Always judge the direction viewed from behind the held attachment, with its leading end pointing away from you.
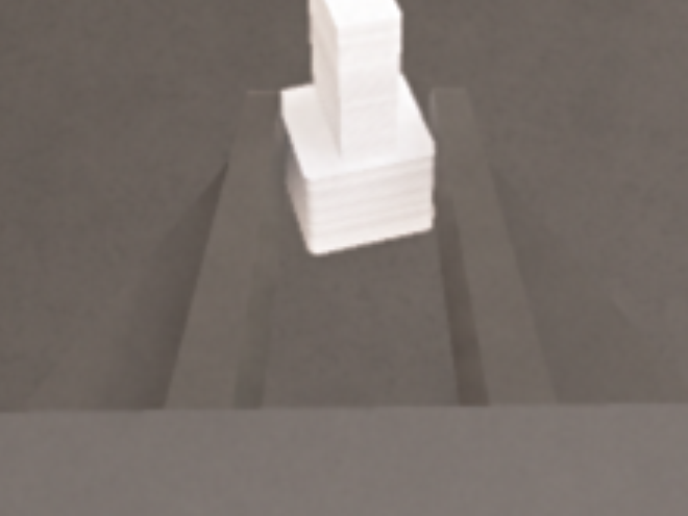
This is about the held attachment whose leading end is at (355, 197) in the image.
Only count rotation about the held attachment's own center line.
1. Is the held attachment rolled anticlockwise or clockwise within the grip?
anticlockwise
